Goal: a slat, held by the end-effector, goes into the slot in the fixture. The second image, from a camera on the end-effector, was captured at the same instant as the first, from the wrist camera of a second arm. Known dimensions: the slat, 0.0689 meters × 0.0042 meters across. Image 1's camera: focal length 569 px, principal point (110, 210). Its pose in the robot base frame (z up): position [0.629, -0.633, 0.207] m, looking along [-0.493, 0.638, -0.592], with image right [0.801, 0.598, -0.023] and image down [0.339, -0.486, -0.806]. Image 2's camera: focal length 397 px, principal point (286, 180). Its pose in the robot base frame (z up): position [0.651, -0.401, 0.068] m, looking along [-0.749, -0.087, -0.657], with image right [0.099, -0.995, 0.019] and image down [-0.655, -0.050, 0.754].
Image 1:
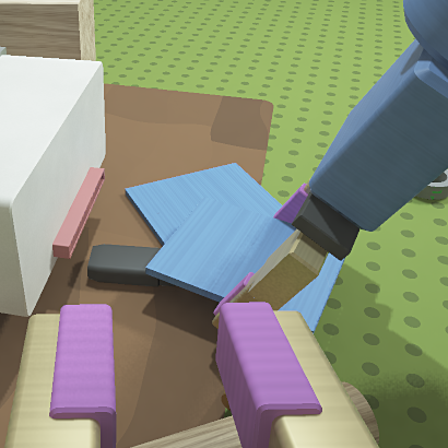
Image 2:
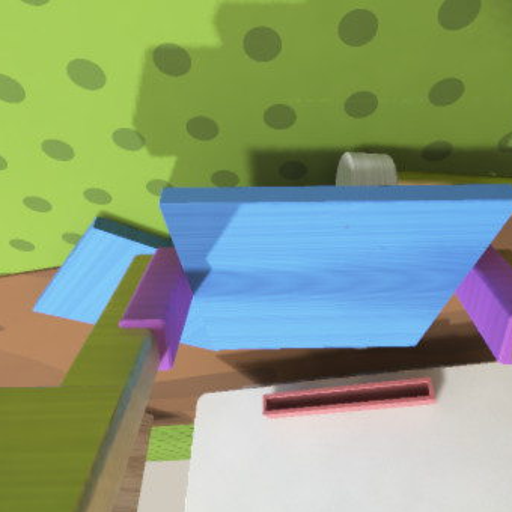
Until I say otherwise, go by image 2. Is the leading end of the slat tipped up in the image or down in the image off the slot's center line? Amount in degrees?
0 degrees
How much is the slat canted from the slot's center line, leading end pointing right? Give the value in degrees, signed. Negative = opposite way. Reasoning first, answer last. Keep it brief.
Leading end at (314, 341)
50 mm back along its center line: (326, 271)
If it were straight, that would be at (264, 277)
The difference has a component of 59.9 px right
At about 3.83 px/mm, that's 59.9 / 3.83 = 15.6 mm
Its rear end leans asin(15.6 / 50) = 18° that way, so its leading end points left
So: -18
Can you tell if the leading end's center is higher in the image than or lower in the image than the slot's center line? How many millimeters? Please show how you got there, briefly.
Leading end at (314, 341), slot at (343, 396)
Gap along the axis ≈ 48.0 mm
Pushed straight in, it lands at (342, 377)
Its miss has a component of 18.8 px up in the image
Scale that way ≈ 2.58 px/mm
Offset = 18.8 / 2.58 = 7.3 mm
So: Higher, 7.3 mm
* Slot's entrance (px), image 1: (88, 209)
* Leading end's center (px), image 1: (176, 232)
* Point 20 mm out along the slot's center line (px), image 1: (124, 214)
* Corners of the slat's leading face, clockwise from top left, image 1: (203, 196), (203, 202), (145, 273), (145, 267)
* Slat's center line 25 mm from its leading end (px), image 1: (221, 247)
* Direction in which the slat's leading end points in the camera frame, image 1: [-0.85, -0.29, 0.43]
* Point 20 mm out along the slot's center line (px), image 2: (333, 384)
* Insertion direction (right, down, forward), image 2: [0.31, 0.62, 0.72]
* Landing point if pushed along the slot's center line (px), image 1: (88, 221)
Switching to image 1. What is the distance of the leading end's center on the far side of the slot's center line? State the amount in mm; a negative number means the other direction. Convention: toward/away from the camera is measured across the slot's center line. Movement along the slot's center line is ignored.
+4.1
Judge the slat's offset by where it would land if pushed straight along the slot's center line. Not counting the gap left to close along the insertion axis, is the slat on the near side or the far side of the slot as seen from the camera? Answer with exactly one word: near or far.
far
